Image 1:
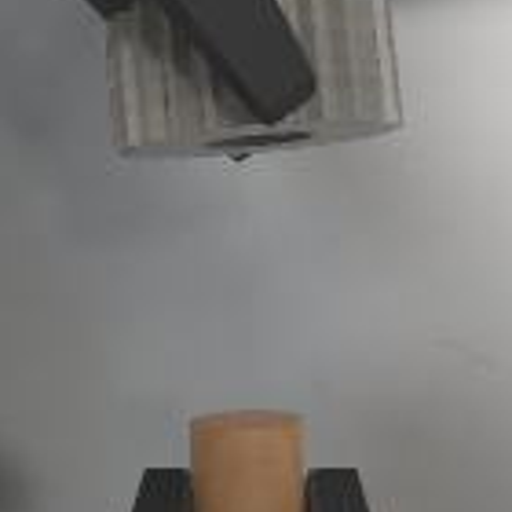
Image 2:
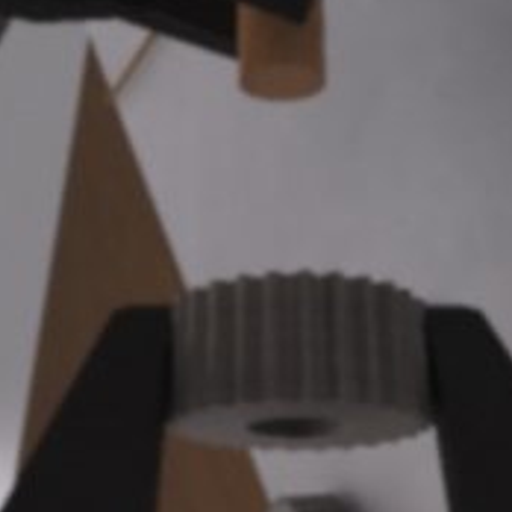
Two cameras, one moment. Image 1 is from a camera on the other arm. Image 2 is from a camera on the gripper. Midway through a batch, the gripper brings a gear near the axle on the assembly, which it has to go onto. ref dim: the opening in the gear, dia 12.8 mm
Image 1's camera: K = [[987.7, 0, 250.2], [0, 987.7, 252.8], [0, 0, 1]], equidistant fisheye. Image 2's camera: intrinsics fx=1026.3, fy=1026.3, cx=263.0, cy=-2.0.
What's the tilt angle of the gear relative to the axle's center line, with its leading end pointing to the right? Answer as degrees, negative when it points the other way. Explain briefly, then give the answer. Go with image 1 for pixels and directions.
Leading end at (259,140)
10 mm back along its center line: (250,53)
If it were straight, that would be at (256,52)
The difference has a component of 5.6 px to the left
At about 8.88 px/mm, that's 5.6 / 8.88 = 0.6 mm
Its tail end leans asin(0.6 / 10) = 3° that way, so its leading end points to the right
So: +3
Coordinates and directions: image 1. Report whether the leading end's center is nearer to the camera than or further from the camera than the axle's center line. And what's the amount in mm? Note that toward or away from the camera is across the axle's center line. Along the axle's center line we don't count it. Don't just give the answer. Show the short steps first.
Image 1: leading end at (259,140), axle at (245,419)
Image 2: leading end at (296,310), axle at (282,83)
Let g be the gap along the axis, d the offset away from image 1's camera, and s the offset to the right in image 1
s ≈ 2.5 mm
In image 1 it looks 30.7 mm out along the axis: 0.99 g + 0.17 d = 30.7
In image 2 it looks 1.6 mm across the axis (right is positive): 0.99 d - 0.11 s = 1.6
Solving: g = 30.7 mm, d = 1.9 mm
So: 1.9 mm further
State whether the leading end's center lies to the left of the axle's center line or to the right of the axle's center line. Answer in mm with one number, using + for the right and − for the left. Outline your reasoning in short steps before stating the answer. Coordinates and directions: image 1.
Leading end at (259,140), axle at (245,419)
Gap along the axis ≈ 30.9 mm
Pushed straight on, it lands at (268,415)
Its miss has a component of 22.3 px to the right
Scale that way ≈ 8.98 px/mm
Offset = 22.3 / 8.98 = 2.5 mm
So: +2.5
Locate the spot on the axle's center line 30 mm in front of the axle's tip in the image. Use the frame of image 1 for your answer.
(237,147)
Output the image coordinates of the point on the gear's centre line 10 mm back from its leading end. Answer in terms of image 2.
(298,391)
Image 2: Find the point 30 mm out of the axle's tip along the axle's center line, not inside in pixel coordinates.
(284,298)
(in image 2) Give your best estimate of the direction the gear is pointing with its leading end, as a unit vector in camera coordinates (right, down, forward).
[0.00, -0.84, 0.55]
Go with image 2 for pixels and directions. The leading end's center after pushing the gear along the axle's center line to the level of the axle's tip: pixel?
(293,91)
